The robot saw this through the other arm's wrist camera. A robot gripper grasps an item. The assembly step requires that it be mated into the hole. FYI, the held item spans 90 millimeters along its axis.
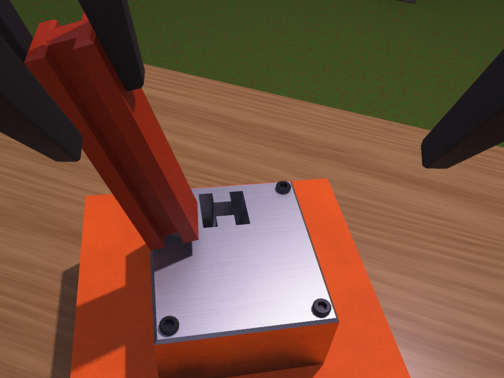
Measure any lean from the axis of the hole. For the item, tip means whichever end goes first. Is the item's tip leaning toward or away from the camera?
It's leaning away from the camera.

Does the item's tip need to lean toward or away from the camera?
It needs to lean toward the camera.

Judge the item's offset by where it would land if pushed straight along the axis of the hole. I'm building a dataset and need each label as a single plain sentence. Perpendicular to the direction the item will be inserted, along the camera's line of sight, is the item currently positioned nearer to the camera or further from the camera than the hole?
It is positioned nearer to the camera.

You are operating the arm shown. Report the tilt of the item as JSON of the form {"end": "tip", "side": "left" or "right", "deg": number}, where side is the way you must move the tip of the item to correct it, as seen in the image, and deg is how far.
{"end": "tip", "side": "left", "deg": 17}

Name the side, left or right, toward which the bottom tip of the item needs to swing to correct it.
left

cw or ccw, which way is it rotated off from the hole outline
cw

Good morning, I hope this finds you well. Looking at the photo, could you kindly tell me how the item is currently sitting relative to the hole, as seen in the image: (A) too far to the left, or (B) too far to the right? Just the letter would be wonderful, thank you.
A

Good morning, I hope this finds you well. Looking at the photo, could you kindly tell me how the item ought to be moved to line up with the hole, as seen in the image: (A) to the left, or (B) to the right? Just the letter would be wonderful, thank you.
B

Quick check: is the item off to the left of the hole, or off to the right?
It's off to the left.
